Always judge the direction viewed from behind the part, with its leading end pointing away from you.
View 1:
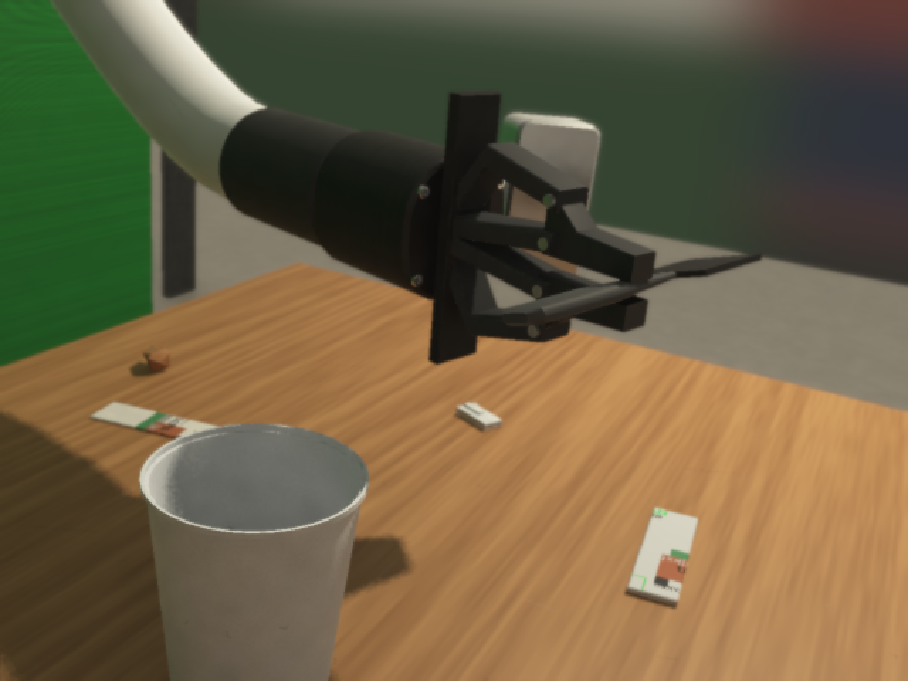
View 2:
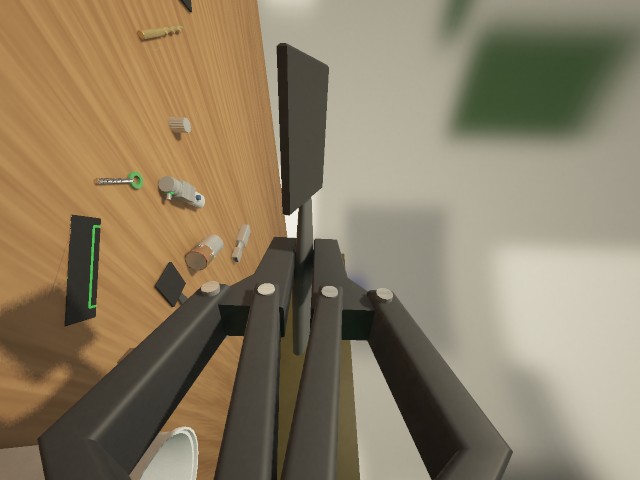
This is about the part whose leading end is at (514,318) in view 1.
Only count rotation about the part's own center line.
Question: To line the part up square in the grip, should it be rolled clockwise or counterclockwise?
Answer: Counterclockwise

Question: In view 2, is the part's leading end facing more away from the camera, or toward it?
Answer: Away

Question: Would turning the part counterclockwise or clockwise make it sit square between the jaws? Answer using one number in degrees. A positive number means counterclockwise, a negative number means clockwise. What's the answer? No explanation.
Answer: +19

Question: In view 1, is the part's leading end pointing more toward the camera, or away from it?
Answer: Toward
